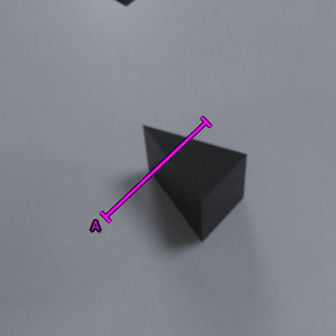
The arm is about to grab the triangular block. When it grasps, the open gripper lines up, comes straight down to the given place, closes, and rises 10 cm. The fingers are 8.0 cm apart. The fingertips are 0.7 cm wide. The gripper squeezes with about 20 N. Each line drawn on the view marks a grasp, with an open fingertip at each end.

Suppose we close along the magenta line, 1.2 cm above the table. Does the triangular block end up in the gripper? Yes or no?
Yes
